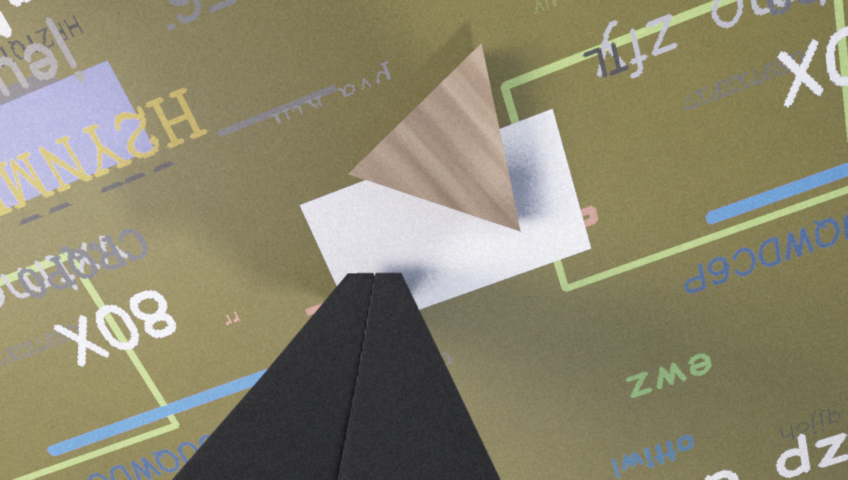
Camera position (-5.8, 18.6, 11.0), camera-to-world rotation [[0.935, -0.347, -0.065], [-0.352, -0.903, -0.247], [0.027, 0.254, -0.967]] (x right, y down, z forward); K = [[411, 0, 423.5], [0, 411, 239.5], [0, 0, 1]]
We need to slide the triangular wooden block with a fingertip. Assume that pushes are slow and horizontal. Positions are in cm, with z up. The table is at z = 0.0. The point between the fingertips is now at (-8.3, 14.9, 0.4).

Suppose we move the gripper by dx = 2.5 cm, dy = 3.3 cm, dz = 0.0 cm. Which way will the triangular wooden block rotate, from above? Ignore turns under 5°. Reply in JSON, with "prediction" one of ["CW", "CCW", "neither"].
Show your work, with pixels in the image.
The push goes from (376, 294) to (419, 146).
In the image, it goes mostly up.
The center of mass is at (448, 152).
The push's line passes left of the center of mass.
Pushing up, left of the center of mass, turns it clockwise.
Answer: {"prediction": "CW"}

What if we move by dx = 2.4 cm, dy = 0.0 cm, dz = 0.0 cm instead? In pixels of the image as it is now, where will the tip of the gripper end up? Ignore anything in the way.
(457, 264)
